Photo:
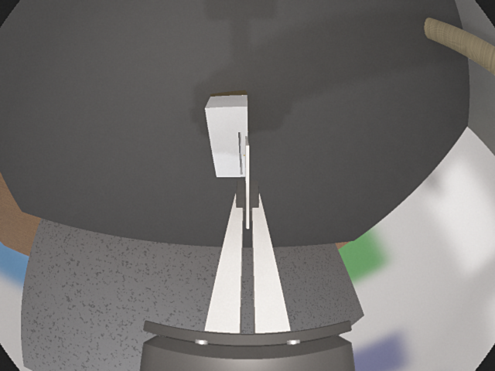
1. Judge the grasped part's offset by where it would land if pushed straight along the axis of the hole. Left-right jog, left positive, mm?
7.1 mm

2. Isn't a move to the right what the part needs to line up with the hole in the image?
No

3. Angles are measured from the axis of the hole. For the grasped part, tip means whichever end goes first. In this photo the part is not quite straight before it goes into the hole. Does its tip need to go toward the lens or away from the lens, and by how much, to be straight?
Toward the lens, 28°
